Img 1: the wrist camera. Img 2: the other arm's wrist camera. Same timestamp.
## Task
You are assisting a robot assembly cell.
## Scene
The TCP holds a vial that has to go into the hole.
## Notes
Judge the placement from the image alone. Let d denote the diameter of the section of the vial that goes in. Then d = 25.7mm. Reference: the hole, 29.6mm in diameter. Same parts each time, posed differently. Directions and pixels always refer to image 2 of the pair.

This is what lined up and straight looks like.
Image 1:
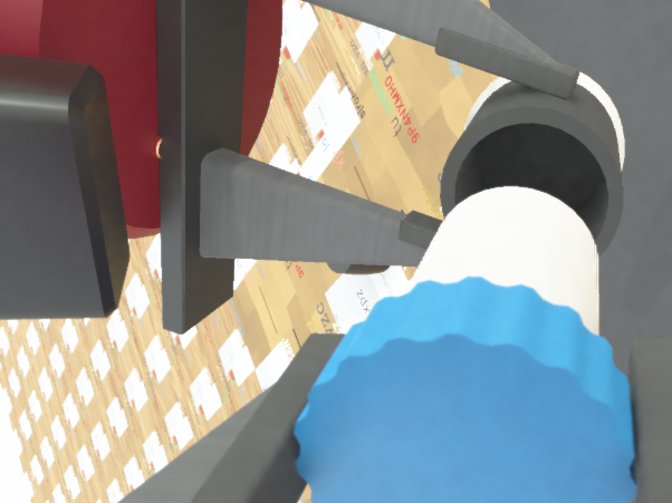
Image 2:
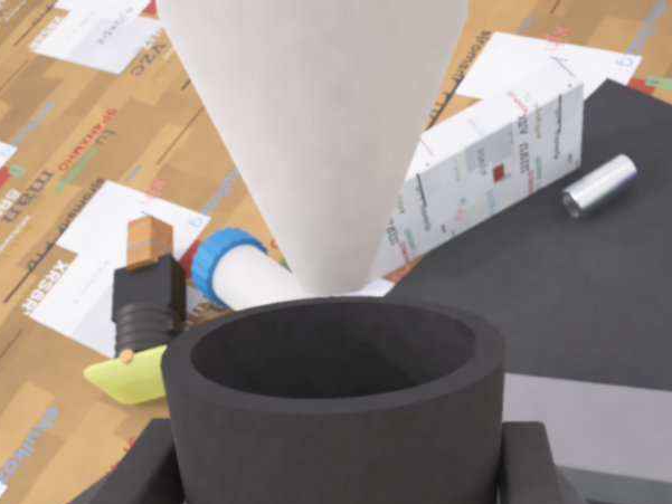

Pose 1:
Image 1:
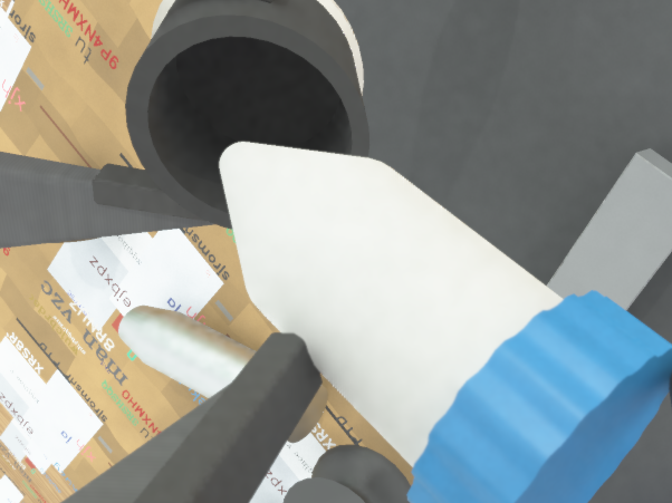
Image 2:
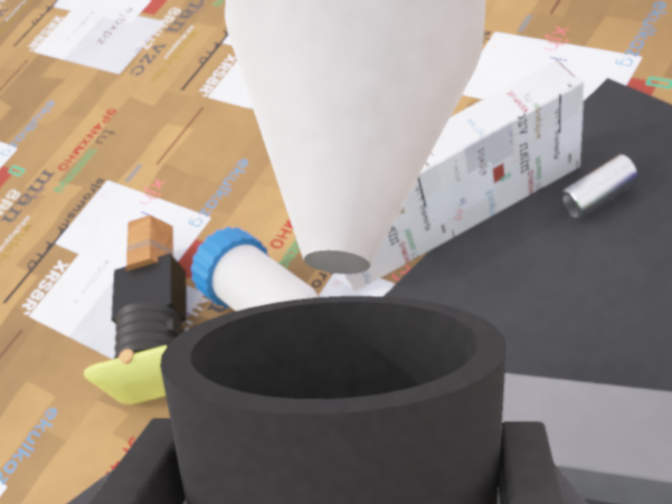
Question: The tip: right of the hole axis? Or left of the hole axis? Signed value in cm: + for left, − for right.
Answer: -0.05

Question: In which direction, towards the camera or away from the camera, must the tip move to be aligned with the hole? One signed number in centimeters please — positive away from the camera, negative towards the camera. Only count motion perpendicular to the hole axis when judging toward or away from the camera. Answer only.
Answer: 0.17

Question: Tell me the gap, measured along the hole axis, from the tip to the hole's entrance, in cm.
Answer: 0.85 cm

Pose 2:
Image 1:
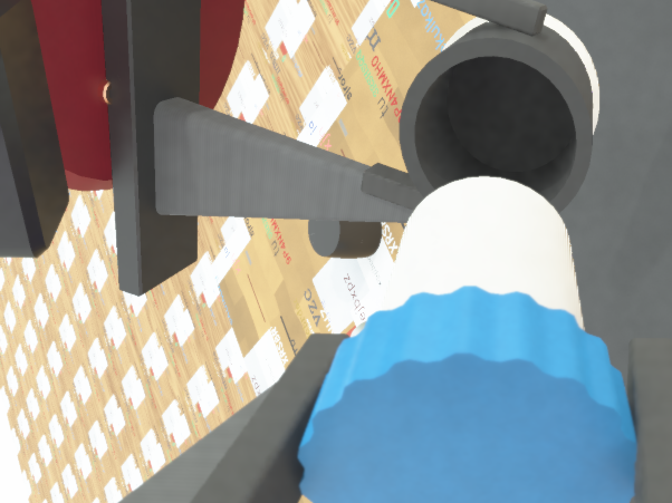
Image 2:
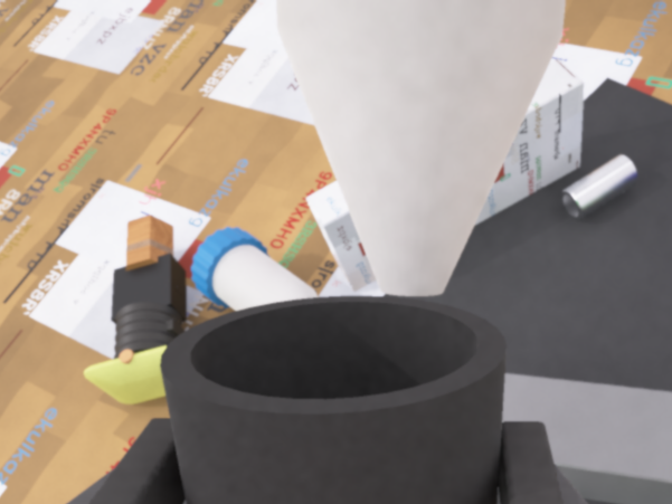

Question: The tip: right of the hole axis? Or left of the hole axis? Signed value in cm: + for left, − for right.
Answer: -0.80

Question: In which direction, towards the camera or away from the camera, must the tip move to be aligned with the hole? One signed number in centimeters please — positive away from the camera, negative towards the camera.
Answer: -0.11

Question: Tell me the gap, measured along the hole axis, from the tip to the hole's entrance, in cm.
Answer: 0.48 cm

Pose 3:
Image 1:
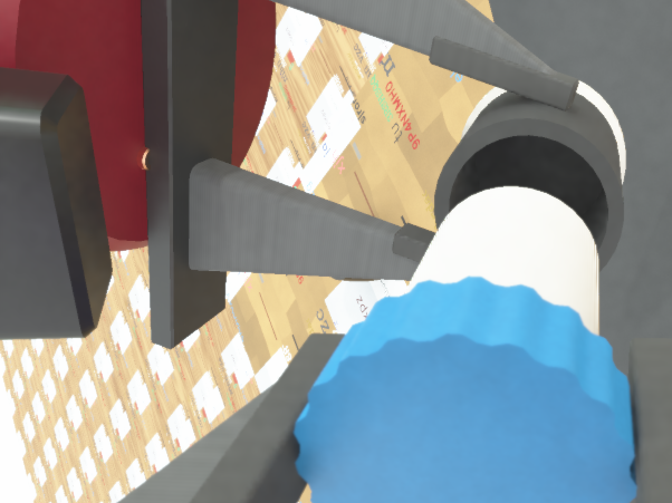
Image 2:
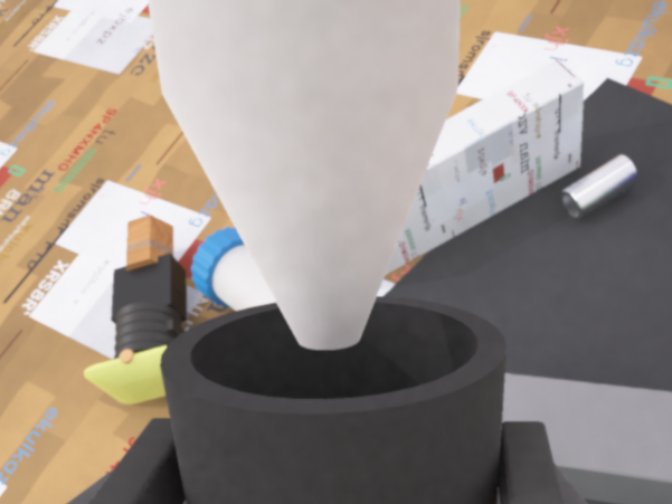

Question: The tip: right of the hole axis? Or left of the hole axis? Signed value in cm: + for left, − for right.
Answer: 0.08

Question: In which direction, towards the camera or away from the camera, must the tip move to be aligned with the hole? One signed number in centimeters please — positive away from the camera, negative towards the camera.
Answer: 0.00

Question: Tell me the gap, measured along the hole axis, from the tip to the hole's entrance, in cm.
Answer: 0.02 cm
